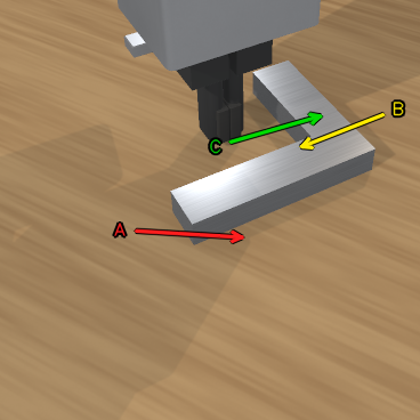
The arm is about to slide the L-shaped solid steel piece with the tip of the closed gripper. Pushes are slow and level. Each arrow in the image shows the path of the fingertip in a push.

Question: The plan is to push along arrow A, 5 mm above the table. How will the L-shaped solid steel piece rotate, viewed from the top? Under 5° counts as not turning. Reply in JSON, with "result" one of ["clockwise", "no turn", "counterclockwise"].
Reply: {"result": "counterclockwise"}
